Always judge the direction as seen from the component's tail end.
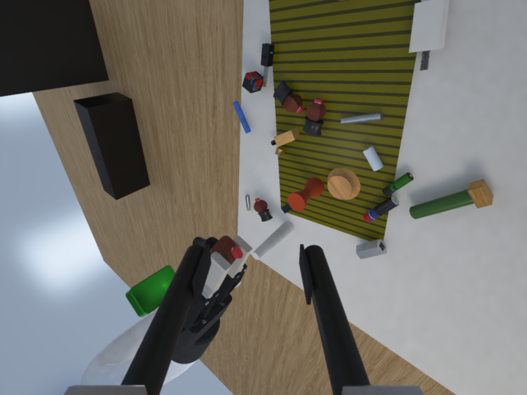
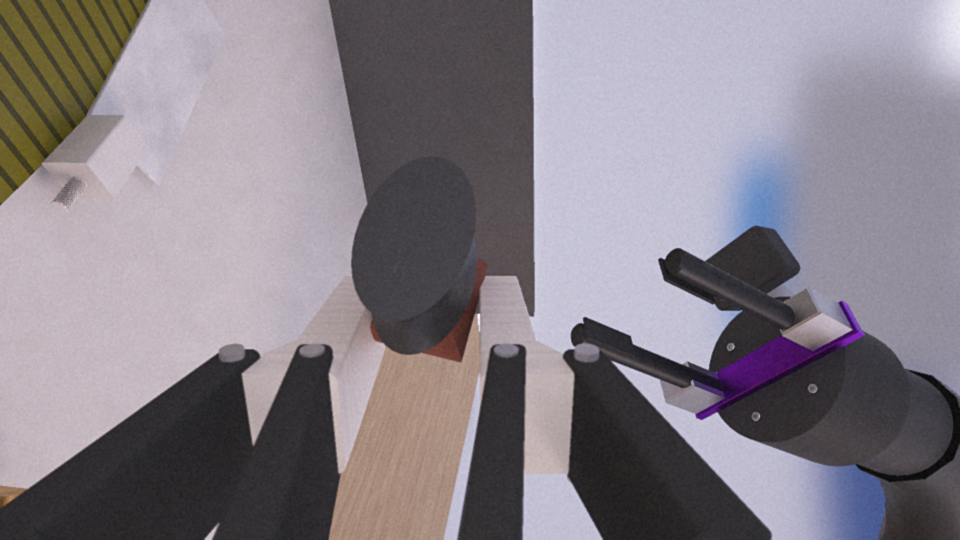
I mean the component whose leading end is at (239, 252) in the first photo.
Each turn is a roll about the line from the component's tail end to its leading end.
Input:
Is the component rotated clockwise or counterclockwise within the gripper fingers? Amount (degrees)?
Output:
clockwise, 14 degrees
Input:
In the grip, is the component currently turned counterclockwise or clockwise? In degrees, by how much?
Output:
clockwise, 14 degrees
